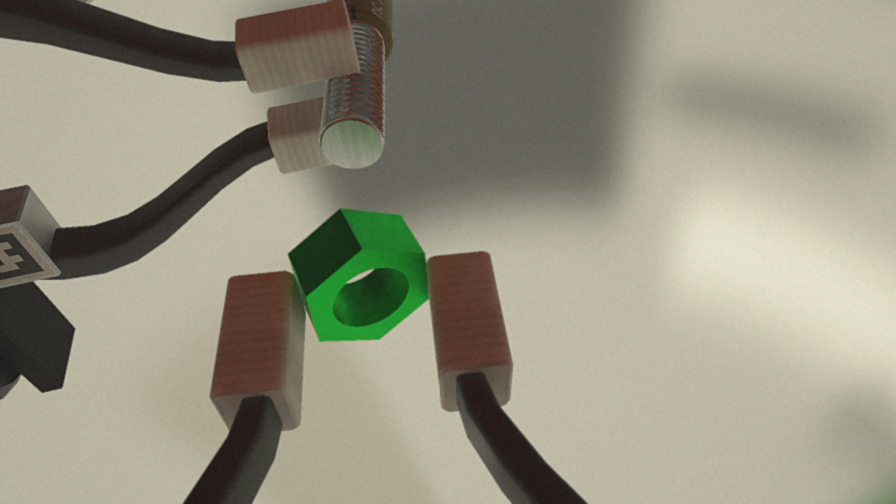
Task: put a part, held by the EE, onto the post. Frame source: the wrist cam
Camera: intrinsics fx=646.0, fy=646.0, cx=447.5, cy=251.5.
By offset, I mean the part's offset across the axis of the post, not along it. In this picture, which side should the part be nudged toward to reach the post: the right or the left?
It should be nudged toward the left.
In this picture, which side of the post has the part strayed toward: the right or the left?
It has strayed toward the right.
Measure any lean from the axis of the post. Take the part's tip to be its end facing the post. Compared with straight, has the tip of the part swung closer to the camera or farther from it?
farther
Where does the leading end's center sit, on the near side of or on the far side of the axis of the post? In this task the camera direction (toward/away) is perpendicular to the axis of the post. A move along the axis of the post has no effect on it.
far side
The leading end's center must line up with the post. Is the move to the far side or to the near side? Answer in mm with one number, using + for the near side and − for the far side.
+7
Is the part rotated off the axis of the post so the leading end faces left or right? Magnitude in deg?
left, 21°
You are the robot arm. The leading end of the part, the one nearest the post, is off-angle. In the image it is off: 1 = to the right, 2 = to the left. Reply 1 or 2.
2
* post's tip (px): (352, 145)
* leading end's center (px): (349, 256)
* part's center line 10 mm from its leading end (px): (371, 297)
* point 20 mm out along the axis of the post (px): (347, 222)
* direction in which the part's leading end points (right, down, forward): [-0.43, -0.64, 0.63]
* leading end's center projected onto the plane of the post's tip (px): (353, 173)
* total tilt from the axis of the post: 22°
